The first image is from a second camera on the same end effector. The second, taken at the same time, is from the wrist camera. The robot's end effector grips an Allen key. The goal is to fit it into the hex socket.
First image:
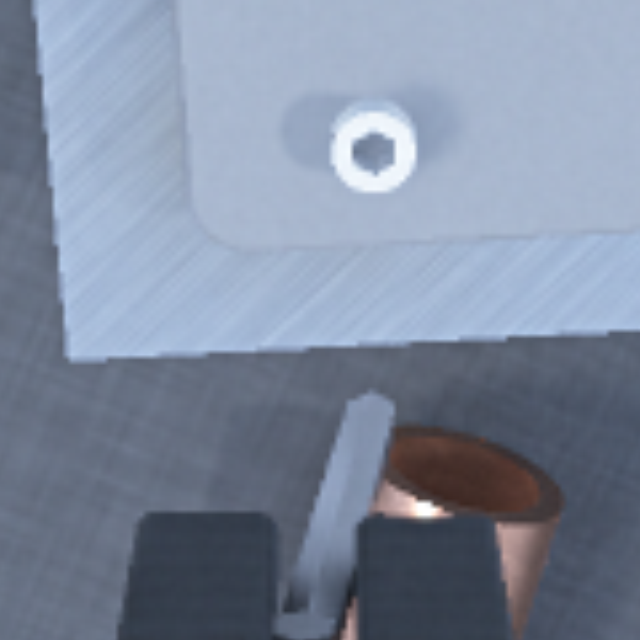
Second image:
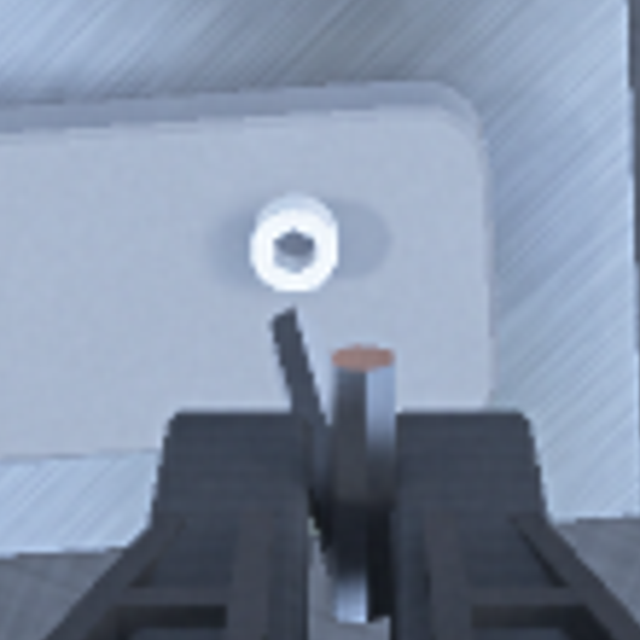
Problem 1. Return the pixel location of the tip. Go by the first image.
[372, 415]

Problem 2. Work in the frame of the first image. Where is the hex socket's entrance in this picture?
[374, 152]

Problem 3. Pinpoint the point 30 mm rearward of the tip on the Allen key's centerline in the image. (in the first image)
[318, 604]

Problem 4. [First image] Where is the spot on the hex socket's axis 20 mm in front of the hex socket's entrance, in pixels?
[379, 227]

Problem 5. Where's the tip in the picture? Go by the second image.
[293, 331]

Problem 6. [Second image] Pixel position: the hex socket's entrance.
[294, 251]

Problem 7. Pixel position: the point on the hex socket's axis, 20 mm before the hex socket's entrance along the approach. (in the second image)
[289, 329]

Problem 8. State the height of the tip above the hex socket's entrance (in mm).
40 mm

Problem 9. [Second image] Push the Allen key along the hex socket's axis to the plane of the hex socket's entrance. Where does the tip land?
[303, 171]

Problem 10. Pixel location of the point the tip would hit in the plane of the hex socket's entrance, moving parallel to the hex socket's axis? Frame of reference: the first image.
[363, 229]

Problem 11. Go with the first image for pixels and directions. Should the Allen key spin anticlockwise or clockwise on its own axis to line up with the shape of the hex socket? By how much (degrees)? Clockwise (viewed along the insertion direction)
Hard to tell from this view: somewhere between 6 deg clockwise and 23 deg anticlockwise. A closer look or another angle would help.

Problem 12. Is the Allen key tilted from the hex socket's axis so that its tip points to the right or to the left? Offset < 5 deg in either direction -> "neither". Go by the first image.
Right

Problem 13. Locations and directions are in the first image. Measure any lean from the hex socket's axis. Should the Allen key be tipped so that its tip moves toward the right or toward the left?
Its tip should move toward the left.

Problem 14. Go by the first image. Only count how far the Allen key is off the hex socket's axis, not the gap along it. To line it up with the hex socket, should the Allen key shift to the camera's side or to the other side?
the camera's side

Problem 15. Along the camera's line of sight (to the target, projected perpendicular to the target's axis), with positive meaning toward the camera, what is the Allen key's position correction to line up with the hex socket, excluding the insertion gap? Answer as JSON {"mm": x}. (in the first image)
{"mm": 7}

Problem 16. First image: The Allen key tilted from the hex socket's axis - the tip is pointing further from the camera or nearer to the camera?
Further

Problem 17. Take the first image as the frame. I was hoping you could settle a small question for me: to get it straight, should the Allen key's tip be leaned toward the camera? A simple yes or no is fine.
Yes

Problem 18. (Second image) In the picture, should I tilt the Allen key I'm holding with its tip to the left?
No
